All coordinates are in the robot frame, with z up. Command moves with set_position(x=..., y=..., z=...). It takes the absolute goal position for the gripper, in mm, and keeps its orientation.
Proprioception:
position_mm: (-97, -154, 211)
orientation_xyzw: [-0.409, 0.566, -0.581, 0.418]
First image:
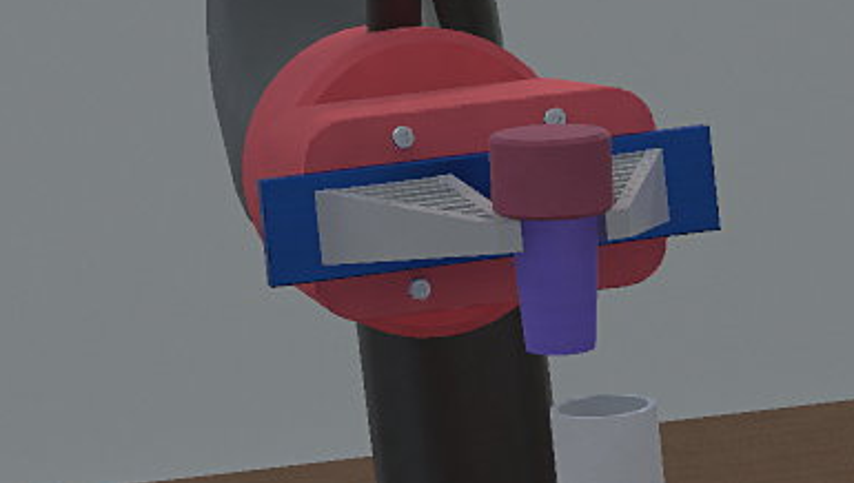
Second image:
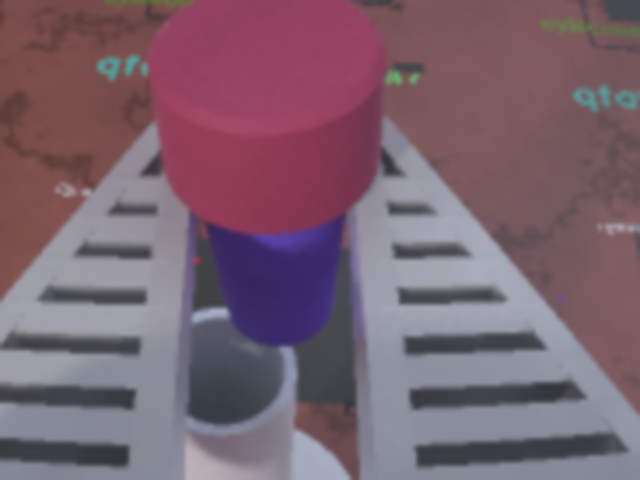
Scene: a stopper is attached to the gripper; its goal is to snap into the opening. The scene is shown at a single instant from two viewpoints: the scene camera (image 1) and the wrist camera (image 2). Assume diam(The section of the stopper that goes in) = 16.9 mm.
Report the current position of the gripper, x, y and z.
(-97, -154, 211)
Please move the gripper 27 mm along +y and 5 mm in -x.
set_position(x=-102, y=-127, z=211)
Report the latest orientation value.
[-0.409, 0.566, -0.581, 0.418]
